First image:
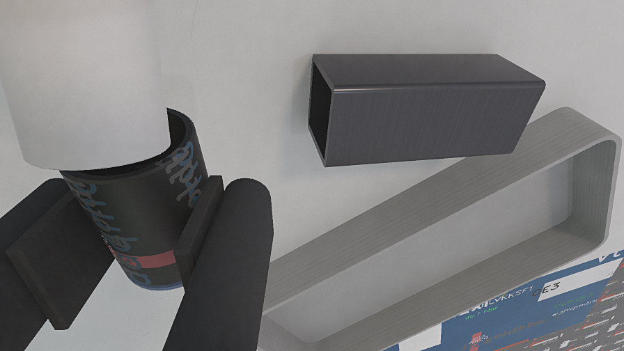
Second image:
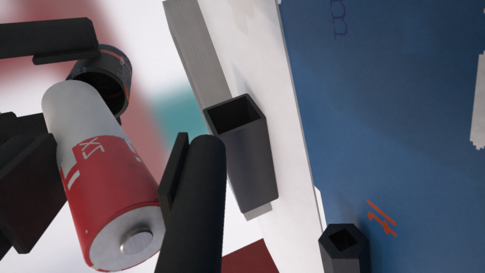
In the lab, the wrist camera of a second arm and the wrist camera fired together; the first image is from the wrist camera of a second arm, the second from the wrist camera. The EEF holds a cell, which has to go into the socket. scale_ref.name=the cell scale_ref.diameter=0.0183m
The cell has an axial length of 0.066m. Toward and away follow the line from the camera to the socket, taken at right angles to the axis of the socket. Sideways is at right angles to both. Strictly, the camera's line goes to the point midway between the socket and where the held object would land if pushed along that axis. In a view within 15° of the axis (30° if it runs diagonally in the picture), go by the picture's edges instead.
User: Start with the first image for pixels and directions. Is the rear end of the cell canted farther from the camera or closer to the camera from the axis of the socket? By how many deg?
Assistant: Farther, 15°
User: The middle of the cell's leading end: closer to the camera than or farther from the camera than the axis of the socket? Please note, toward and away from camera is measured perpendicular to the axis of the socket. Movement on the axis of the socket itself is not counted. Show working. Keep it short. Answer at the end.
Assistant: The first image: tip at [103, 149], socket at [128, 138]
The second image: tip at [73, 104], socket at [97, 96]
Let g be the gap along the axis, d the offset away from the first image's camera, and s the offset to the right in the first image
s ≈ -3.8 mm
In the first image it looks -0.5 mm out along the axis: 0.86 g + 0.51 d + 0.02 s = -0.5
In the second image it looks 5.2 mm out along the axis: 0.45 g - 0.81 d + 0.38 s = 5.2
Solving: g = 3.3 mm, d = -6.4 mm
Answer: Closer
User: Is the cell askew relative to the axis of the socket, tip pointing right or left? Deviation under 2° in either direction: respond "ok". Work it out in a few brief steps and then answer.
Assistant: Tip at [103, 149]
10 mm back along its center line: [89, 79]
If it were straight, that would be at [71, 87]
The difference has a component of 19.7 px right
At about 8.67 px/mm, that's 19.7 / 8.67 = 2.3 mm
Its rear end leans asin(2.3 / 10) = 13° that way, so its tip points left
Answer: Left
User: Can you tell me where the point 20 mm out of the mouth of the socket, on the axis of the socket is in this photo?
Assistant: [72, 12]
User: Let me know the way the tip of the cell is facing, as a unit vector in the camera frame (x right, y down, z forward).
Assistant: [-0.04, 0.93, 0.38]
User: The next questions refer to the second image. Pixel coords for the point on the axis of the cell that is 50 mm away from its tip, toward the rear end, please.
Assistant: [114, 192]
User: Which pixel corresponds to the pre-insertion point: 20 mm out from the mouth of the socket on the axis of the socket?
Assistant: [87, 124]
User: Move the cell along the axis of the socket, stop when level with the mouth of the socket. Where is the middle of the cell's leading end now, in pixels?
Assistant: [75, 100]
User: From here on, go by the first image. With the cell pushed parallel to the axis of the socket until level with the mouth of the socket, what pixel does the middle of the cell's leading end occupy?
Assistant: [112, 166]
